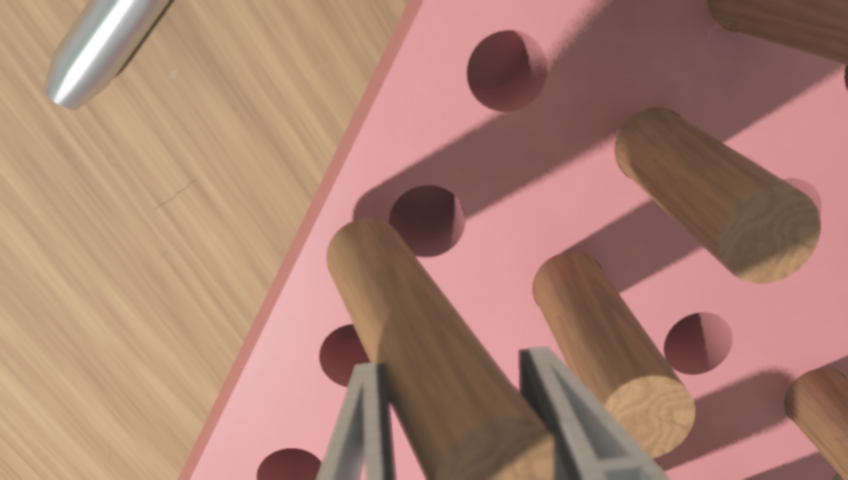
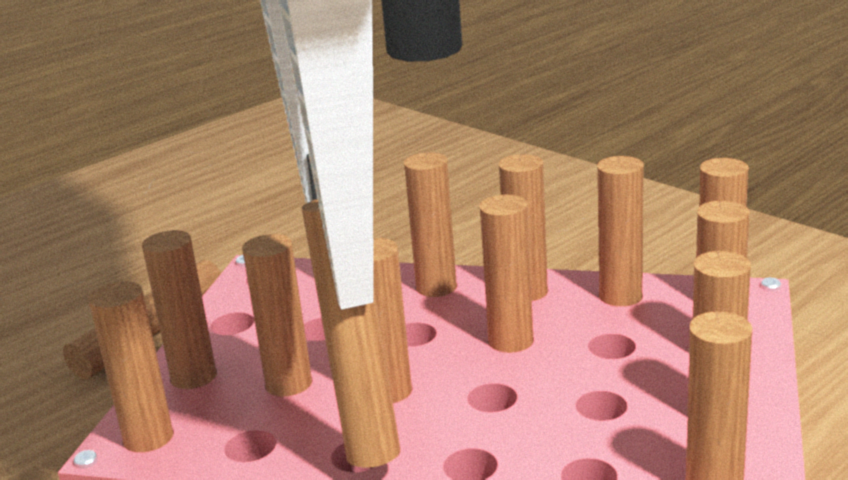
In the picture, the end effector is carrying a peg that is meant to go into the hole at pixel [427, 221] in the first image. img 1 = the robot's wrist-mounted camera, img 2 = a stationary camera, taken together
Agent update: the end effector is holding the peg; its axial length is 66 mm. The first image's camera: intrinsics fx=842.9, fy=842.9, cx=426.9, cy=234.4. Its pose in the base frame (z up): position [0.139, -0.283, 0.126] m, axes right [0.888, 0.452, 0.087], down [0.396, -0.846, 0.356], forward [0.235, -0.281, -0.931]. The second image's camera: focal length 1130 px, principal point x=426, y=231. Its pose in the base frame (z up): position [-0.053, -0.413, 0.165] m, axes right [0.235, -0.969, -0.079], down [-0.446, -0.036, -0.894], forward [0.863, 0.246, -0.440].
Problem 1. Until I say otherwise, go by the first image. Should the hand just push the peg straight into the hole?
Not yet. Swing the peg's back end 11° to the left, pivoting on its tip. Shift the peg 11.8 mm to the right and 1.5 mm nearer to the camera. Then slide it straight in.
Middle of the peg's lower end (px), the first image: x=365, y=255
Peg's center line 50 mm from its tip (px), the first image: x=451, y=398
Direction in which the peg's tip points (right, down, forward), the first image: [-0.27, -0.32, 0.91]
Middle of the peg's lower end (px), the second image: x=373, y=454
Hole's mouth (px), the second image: x=357, y=455
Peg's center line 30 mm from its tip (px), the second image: x=354, y=344
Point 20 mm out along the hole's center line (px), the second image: x=349, y=392
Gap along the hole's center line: 8.1 mm
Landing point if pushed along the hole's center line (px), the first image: x=364, y=238
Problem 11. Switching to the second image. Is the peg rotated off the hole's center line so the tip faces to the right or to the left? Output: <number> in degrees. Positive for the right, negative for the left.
+2
